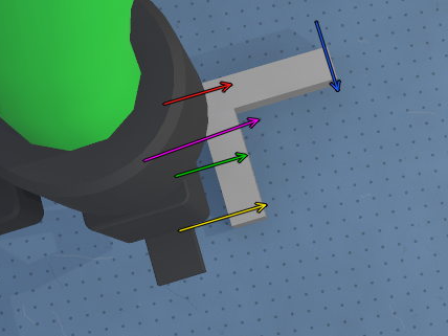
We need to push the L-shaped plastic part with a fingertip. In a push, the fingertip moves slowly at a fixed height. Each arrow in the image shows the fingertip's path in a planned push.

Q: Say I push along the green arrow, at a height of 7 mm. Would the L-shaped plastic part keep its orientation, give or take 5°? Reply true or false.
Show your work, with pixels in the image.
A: The push goes from (175, 176) to (245, 155).
In the image, it goes mostly right.
The center of mass is at (251, 122).
The push's line passes below the center of mass.
Pushing right, below the center of mass, turns it counterclockwise.
Answer: false
